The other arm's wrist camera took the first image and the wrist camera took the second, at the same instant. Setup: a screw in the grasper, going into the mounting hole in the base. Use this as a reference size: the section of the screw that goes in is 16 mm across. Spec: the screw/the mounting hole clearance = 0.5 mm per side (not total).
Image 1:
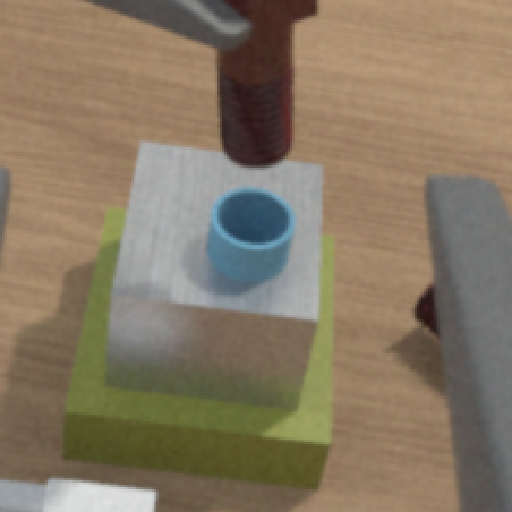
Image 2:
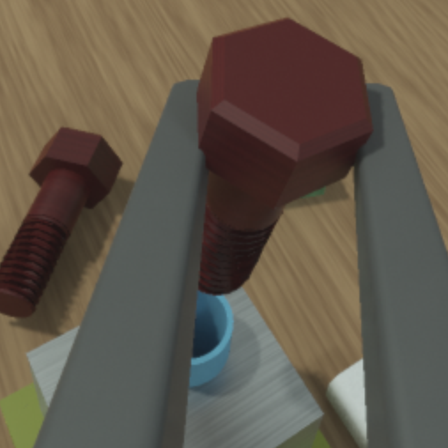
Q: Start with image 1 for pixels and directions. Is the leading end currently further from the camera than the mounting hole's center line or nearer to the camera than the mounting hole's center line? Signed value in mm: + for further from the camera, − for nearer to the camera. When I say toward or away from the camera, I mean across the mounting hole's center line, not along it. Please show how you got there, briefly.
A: Image 1: leading end at (256, 143), mounting hole at (253, 217)
Image 2: leading end at (215, 260), mounting hole at (190, 321)
Let g be the gap along the axis, d the offset away from image 1's camera, and s the offset to the right in image 1
s ≈ -2.0 mm
In image 1 it looks 15.8 mm out along the axis: 0.7 g + 0.72 d = 15.8
In image 2 it looks 4.3 mm across the axis (right is positive): -0.88 d - 0.47 s = 4.3
Solving: g = 26.5 mm, d = -3.8 mm
So: -3.8

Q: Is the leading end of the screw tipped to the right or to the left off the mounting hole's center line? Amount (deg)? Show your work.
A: Leading end at (256, 143)
30 mm back along its center line: (254, 43)
If it were straight, that would be at (274, 34)
The difference has a component of 17.9 px to the left
At about 5.01 px/mm, that's 17.9 / 5.01 = 3.6 mm
Its upper end leans asin(3.6 / 30) = 7° that way, so its leading end points to the right
So: Right, 7 degrees

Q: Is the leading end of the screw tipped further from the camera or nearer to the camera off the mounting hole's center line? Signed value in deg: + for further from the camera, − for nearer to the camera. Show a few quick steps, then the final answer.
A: If it were straight, the screw would be seen about 48° from end-on
It's seen about 42° from end-on
Its upper end leans 48 - 42 = 6° nearer to the camera, so its leading end points further from the camera
So: 6

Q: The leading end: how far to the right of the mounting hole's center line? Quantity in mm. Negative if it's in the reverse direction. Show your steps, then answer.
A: Leading end at (256, 143), mounting hole at (253, 217)
Gap along the axis ≈ 26.5 mm
Pushed straight in, it lands at (243, 227)
Its miss has a component of 8.6 px to the left
Scale that way ≈ 4.35 px/mm
Offset = 8.6 / 4.35 = 2.0 mm
So: -2.0
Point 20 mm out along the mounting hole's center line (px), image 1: (264, 154)
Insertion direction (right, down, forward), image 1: [-0.11, 0.77, 0.63]
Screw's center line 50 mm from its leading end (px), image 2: (278, 113)
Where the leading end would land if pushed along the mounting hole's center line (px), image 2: (209, 321)

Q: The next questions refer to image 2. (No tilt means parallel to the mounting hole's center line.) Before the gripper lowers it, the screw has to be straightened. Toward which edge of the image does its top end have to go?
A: Left
